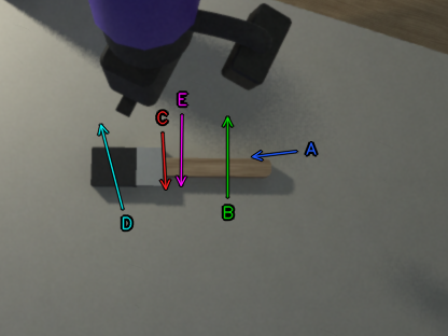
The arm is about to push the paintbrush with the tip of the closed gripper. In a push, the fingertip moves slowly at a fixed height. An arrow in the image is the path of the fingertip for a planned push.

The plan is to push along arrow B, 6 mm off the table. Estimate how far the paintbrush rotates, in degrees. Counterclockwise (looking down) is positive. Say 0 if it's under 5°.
38

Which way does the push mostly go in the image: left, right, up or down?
up

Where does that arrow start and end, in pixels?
From (227, 197) to (227, 117)
